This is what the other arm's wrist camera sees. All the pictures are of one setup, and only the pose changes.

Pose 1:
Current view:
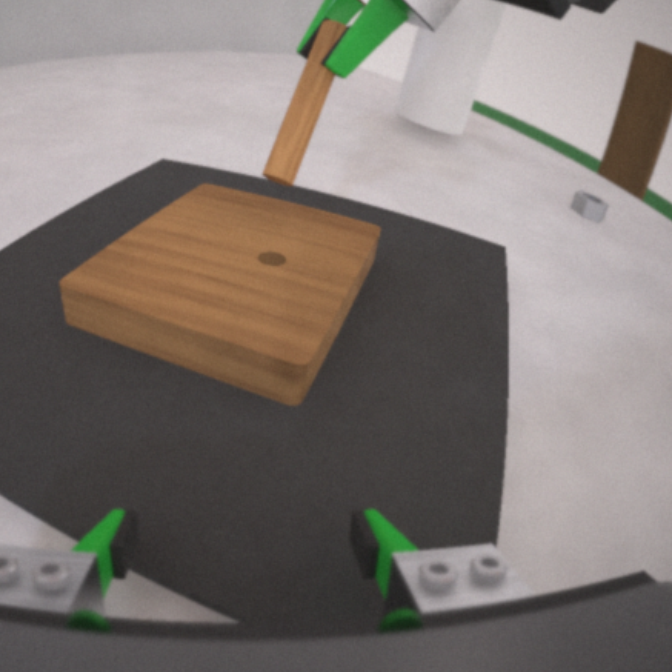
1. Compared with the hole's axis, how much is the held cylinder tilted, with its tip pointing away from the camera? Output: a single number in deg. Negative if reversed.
-30

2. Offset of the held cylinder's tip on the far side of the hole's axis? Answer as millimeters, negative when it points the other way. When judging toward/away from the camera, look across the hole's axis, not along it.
-8.4
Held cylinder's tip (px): [277, 180]
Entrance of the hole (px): [271, 258]

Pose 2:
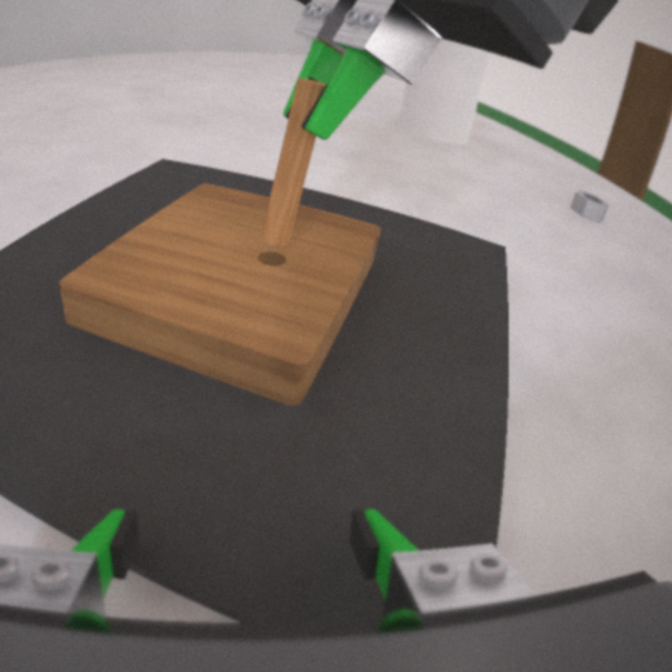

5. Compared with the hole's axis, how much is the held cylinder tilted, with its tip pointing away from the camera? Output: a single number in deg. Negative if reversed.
-2

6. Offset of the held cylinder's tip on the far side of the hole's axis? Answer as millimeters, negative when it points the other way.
2.6
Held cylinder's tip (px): [274, 239]
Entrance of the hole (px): [271, 258]

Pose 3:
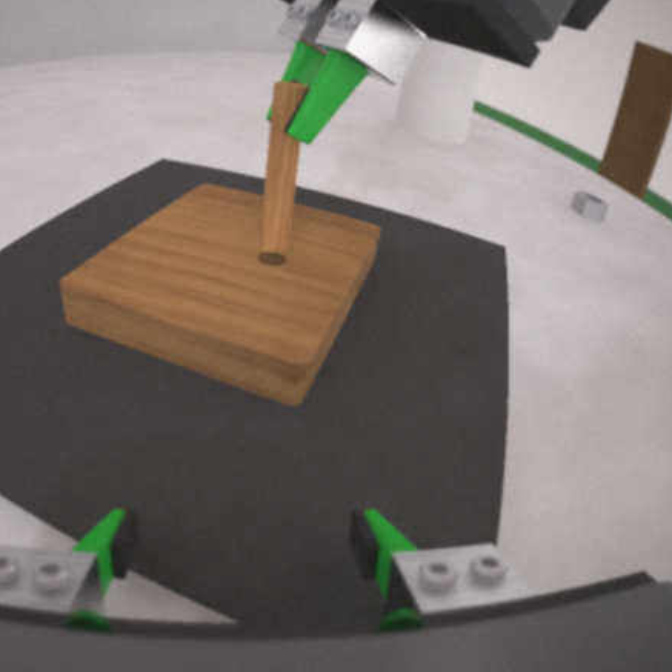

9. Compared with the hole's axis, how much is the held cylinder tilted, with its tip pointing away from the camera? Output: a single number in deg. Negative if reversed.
0

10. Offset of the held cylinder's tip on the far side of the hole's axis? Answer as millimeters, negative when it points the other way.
0.0
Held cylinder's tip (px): [273, 245]
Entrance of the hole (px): [271, 258]

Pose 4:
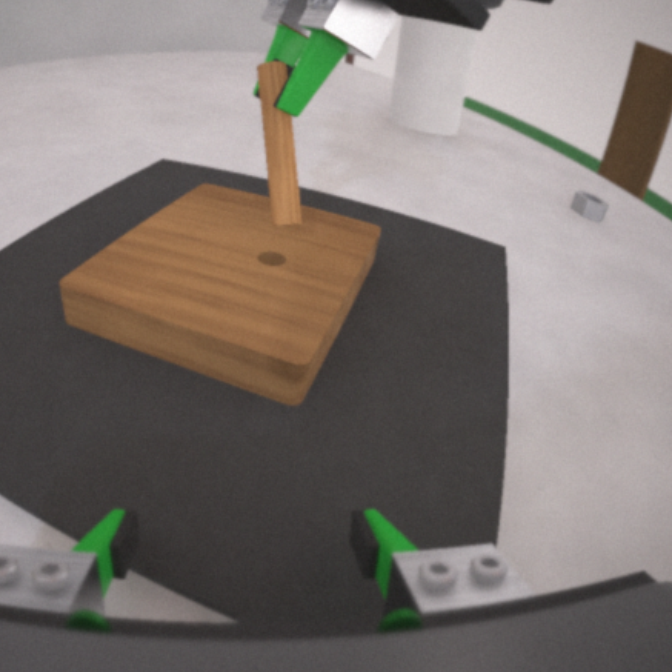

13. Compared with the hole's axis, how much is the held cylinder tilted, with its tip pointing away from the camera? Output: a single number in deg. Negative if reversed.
-26

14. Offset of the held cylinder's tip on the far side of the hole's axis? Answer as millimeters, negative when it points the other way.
-0.4
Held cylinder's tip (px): [287, 224]
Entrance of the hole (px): [271, 258]

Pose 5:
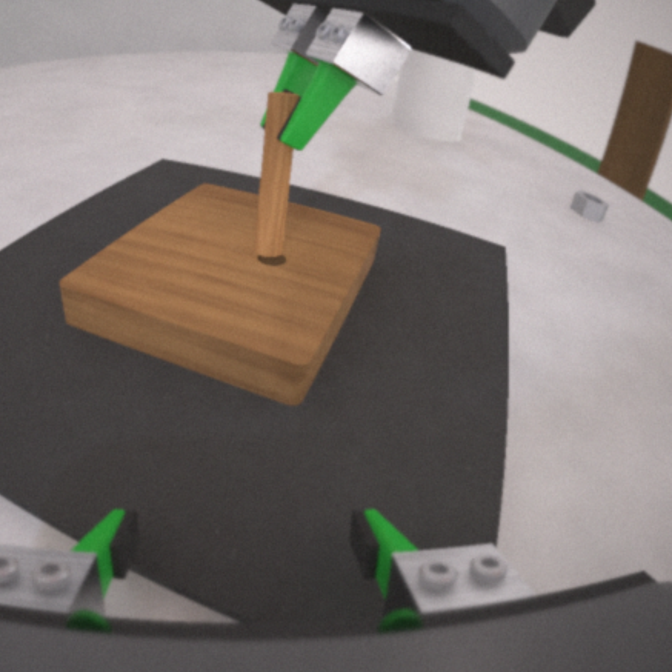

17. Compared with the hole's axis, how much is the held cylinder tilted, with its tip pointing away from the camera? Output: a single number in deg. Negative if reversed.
-5

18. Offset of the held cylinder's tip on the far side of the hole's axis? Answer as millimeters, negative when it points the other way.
3.7
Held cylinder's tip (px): [267, 251]
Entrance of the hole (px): [271, 258]

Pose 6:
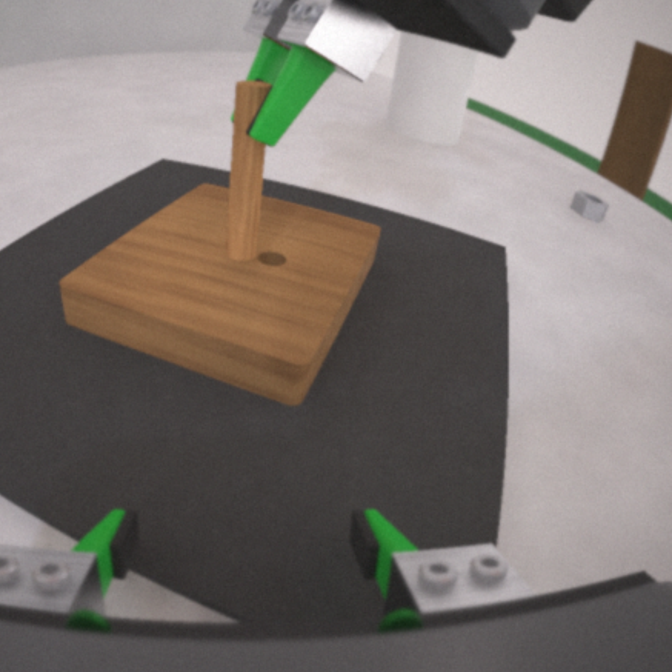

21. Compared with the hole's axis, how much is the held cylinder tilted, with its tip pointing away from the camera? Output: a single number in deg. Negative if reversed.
0

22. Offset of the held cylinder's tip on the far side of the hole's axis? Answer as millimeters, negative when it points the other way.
-8.6
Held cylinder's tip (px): [240, 253]
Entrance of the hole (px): [271, 258]

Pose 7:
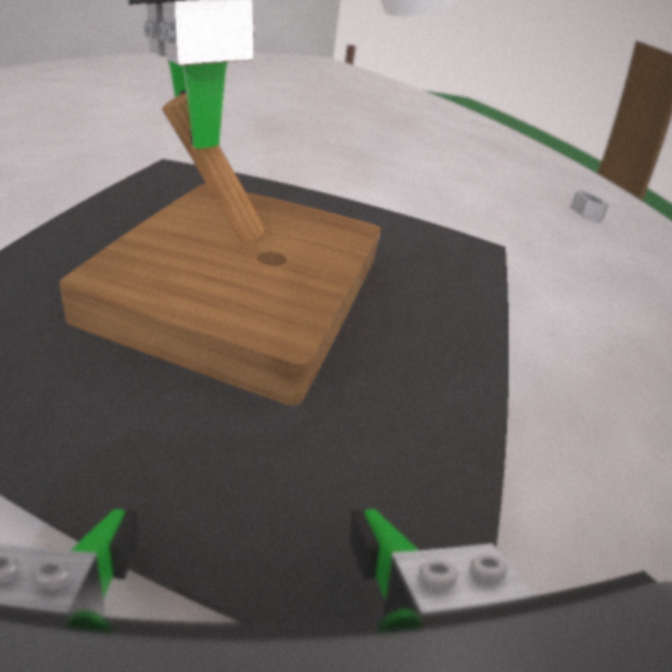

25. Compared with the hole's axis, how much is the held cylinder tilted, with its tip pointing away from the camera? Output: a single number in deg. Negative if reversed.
11

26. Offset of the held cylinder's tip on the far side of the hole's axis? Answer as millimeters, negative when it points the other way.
8.8
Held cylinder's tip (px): [251, 232]
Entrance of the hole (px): [271, 258]

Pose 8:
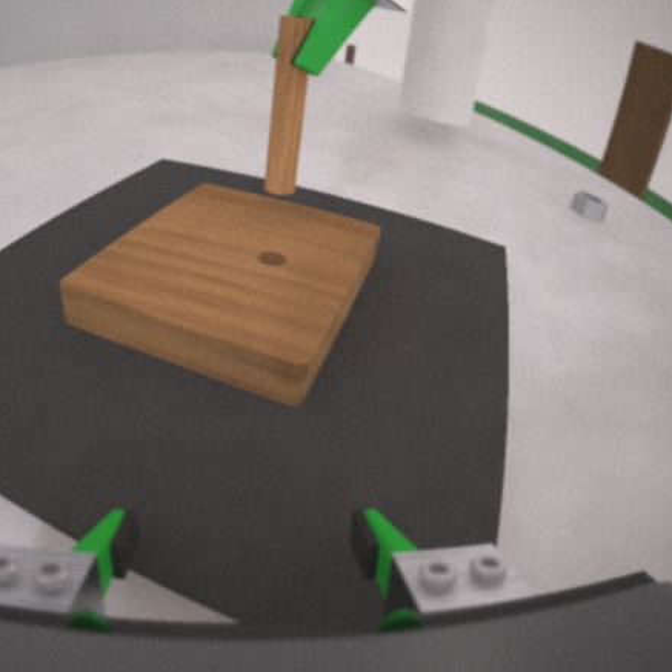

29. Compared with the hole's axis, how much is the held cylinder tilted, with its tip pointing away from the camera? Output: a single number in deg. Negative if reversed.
0

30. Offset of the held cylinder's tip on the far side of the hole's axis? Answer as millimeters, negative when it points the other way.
0.0
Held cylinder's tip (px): [279, 189]
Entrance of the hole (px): [271, 258]
